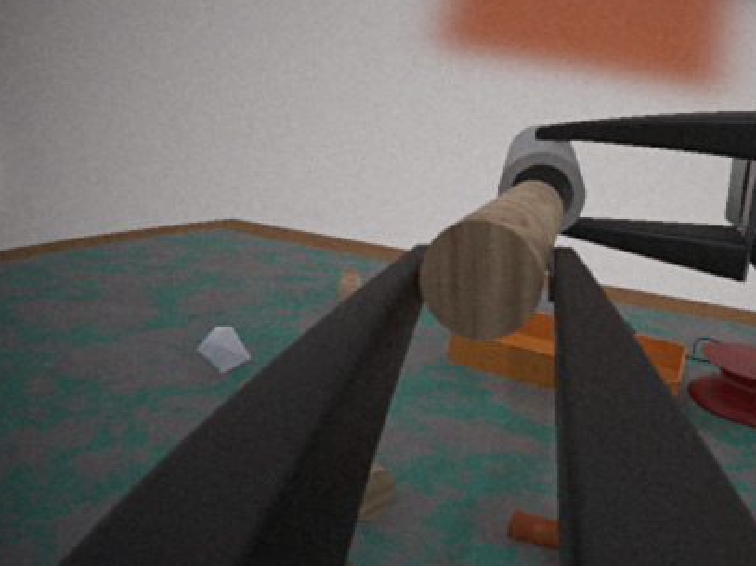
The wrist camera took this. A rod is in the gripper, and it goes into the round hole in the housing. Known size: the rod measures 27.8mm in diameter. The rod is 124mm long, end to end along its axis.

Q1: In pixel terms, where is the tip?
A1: (532, 210)
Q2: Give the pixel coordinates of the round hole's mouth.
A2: (541, 195)
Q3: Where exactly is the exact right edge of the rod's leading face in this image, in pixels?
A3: (563, 211)
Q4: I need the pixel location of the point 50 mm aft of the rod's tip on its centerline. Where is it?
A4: (519, 228)
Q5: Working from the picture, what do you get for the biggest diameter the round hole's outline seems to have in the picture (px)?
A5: 64 px
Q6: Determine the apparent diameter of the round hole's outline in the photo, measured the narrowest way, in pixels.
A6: 61 px
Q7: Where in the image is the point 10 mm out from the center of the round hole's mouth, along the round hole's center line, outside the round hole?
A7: (541, 201)
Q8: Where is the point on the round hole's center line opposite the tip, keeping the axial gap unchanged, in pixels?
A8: (541, 201)
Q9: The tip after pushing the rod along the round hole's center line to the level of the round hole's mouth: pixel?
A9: (533, 204)
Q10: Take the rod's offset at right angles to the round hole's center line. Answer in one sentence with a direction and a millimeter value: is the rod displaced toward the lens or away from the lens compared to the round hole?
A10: It is displaced 5 mm away from the lens.
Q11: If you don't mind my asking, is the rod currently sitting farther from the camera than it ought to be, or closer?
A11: farther
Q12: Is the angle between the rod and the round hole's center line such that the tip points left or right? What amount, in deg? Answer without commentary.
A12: right, 5°
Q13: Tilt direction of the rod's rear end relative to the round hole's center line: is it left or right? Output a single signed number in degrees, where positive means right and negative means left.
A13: -5
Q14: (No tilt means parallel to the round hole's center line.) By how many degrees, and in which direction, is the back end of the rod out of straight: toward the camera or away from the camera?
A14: 11°, toward the camera
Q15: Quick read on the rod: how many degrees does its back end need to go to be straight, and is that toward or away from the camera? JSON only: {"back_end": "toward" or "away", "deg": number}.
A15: {"back_end": "away", "deg": 11}
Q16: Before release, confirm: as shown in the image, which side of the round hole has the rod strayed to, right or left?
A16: Left
